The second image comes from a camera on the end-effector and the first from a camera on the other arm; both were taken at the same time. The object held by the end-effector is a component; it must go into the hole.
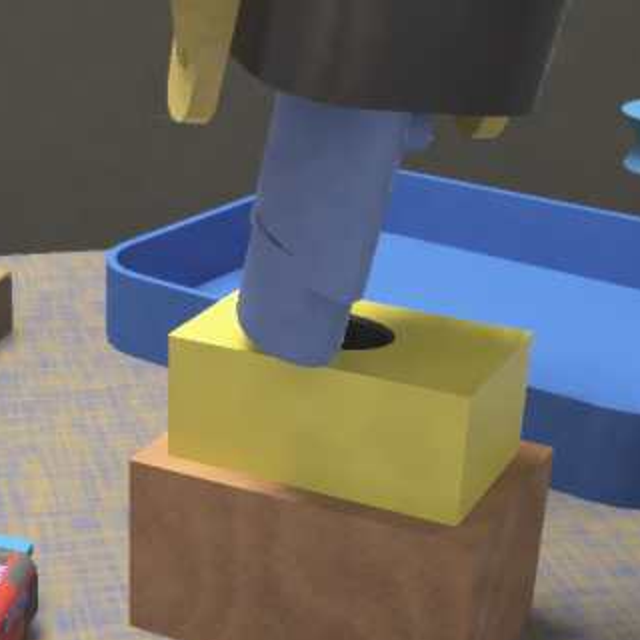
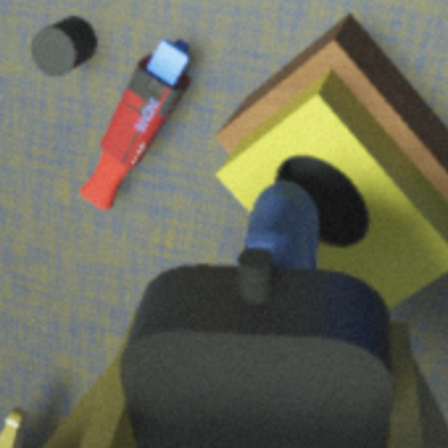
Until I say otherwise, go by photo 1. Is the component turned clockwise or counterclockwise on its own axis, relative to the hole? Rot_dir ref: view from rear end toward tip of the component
clockwise
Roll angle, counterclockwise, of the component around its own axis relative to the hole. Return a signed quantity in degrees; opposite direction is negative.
-42
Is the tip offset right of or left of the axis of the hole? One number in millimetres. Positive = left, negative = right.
5
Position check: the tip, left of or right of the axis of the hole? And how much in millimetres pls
left, 5 mm
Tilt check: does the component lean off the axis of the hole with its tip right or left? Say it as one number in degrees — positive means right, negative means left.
-10
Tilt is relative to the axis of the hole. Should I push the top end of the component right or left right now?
Left
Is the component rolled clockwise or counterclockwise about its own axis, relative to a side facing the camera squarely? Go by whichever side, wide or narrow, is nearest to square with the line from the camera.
counterclockwise
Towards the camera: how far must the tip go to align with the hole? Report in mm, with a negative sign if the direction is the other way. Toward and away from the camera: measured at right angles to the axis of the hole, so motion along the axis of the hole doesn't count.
-8
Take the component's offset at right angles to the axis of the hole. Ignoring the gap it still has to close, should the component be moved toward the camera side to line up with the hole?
No
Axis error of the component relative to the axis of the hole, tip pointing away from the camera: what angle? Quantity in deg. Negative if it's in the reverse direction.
5
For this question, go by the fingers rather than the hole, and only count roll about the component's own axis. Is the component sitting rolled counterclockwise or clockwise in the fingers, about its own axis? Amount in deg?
0°
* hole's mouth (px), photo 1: [318, 327]
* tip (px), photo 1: [286, 332]
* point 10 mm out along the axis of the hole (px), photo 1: [322, 271]
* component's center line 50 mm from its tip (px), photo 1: [358, 32]
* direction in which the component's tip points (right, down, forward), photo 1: [-0.16, 0.82, 0.55]
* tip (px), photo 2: [284, 222]
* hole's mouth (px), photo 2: [322, 201]
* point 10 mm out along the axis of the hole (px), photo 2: [315, 221]
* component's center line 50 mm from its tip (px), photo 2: [265, 380]
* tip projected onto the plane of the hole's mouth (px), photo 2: [286, 218]
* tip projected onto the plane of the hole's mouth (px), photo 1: [285, 344]
